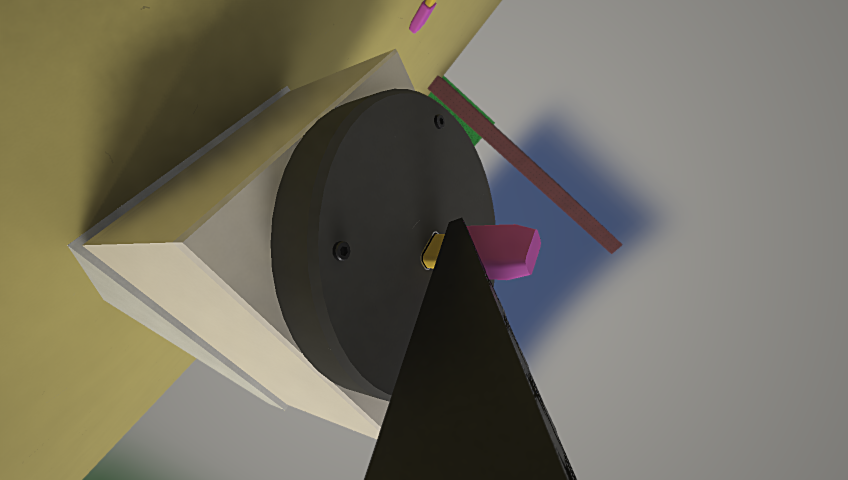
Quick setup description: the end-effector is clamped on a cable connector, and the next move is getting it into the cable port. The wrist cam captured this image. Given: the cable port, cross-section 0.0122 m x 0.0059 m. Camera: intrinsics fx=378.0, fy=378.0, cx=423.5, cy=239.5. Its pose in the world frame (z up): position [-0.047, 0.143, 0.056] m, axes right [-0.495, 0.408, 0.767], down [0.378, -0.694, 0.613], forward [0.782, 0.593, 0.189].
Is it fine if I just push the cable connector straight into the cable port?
Yes. It's lined up and straight, so slide it straight in.

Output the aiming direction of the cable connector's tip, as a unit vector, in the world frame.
[0.86, 0.00, -0.51]

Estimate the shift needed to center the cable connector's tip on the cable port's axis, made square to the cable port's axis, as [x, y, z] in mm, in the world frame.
[0.0, 0.2, 0.0]

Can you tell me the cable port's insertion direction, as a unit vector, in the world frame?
[0.86, 0.00, -0.50]

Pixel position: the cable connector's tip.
(432, 250)

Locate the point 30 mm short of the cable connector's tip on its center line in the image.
(527, 251)

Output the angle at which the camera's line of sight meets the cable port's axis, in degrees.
56 degrees

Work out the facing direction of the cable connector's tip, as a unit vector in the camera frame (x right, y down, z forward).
[-0.82, 0.01, 0.57]

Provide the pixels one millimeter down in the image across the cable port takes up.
3.2

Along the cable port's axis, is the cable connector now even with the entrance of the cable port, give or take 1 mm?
yes

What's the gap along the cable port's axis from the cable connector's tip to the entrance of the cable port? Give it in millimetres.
0.2 mm

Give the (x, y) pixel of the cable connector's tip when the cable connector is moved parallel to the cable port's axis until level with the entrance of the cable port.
(431, 250)

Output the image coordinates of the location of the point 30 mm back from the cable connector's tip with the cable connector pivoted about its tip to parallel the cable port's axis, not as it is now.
(526, 250)
